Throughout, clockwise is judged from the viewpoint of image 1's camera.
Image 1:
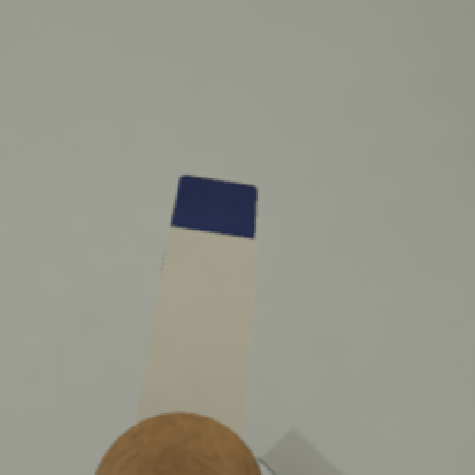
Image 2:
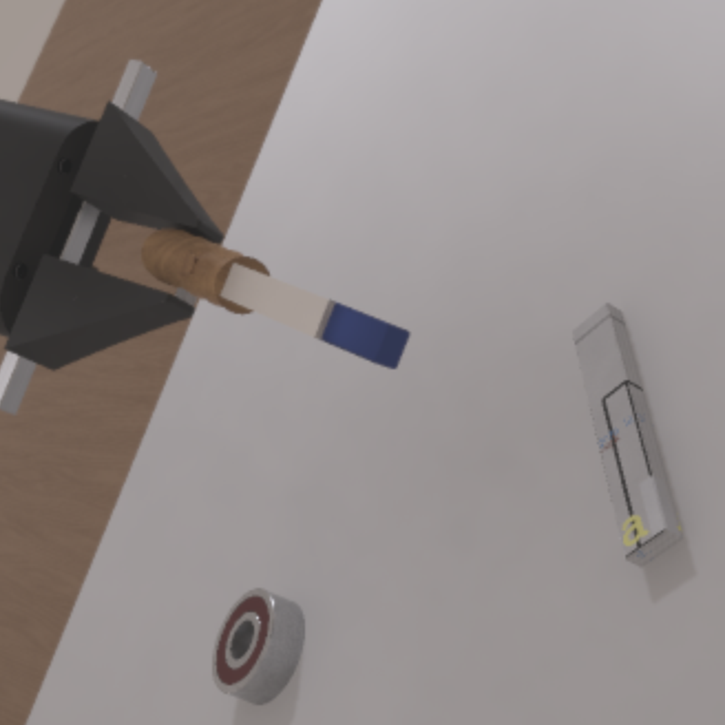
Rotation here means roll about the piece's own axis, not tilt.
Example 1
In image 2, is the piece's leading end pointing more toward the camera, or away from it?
toward
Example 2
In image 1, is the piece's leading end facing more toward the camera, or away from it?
away
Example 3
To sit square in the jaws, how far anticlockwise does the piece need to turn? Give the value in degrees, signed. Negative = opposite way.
7
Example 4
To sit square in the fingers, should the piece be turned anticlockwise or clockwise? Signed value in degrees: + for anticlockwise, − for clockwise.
7
